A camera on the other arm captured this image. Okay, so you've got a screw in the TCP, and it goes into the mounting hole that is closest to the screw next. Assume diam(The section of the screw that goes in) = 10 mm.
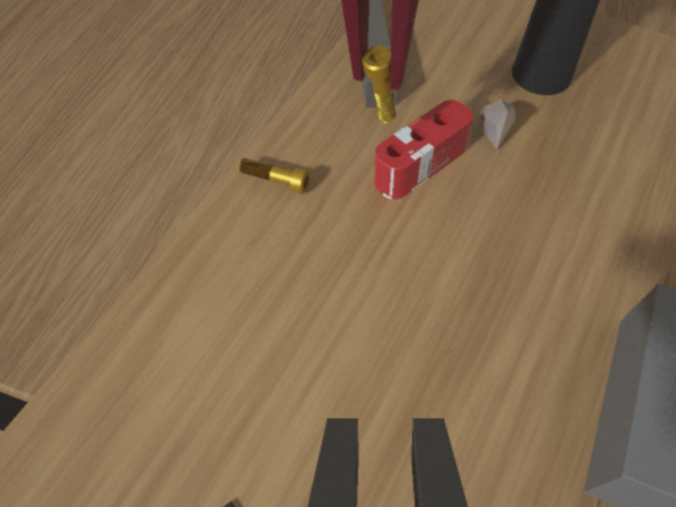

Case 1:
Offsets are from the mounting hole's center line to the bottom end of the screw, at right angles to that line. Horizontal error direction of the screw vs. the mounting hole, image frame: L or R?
L
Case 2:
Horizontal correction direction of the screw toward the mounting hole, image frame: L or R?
R
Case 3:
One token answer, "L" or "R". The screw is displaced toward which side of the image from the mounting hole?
L
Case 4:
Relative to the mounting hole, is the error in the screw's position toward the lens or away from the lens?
Away from the lens
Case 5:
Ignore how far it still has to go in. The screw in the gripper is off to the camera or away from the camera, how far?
Away from the camera, 2.0 mm.
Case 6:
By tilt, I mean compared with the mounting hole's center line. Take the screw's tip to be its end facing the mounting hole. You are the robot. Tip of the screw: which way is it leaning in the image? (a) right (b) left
a
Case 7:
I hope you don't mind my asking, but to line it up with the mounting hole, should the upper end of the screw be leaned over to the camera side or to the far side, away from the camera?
Far side
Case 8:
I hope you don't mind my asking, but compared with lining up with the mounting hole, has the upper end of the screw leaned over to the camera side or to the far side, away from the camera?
Camera side
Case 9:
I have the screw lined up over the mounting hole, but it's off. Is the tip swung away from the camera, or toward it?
Away from the camera.
